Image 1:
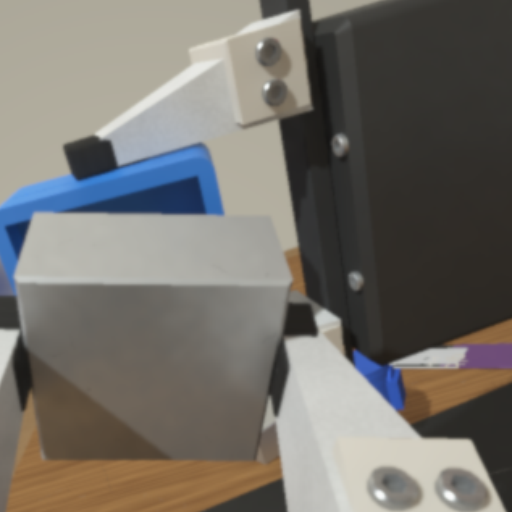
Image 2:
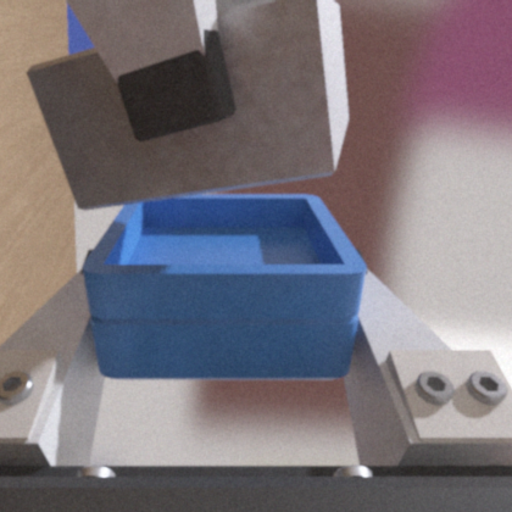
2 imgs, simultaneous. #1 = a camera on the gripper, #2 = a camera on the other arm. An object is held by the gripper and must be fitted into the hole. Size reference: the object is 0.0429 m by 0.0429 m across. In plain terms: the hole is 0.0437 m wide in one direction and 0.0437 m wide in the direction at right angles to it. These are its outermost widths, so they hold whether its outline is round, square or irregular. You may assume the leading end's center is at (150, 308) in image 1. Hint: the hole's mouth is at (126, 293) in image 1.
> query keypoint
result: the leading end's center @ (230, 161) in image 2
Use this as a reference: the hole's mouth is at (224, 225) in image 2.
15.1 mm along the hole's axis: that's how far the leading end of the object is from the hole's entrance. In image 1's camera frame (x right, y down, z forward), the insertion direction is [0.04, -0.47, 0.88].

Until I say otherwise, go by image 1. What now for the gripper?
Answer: Swing the object's rear end 4.7° left and 11.5° toward the camera, pivoting on its leading end. Turn it 16.3° counterclockwise, as seen from its rear end. Shift the object 5.6 mm left and 3.8 mm away from the camera. Then slide it straight in.
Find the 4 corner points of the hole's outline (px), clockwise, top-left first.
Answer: (4, 226), (197, 175), (238, 354), (68, 390)
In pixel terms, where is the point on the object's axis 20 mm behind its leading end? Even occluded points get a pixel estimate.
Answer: (151, 373)
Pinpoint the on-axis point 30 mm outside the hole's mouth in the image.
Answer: (114, 353)
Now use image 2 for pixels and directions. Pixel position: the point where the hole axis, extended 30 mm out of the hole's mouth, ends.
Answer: (224, 75)
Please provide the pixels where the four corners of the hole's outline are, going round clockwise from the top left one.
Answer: (142, 198), (306, 198), (345, 264), (103, 264)
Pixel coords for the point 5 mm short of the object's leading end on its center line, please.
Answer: (224, 135)
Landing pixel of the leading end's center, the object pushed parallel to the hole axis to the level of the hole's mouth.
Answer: (229, 235)
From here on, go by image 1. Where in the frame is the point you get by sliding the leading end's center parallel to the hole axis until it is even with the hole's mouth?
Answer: (153, 282)
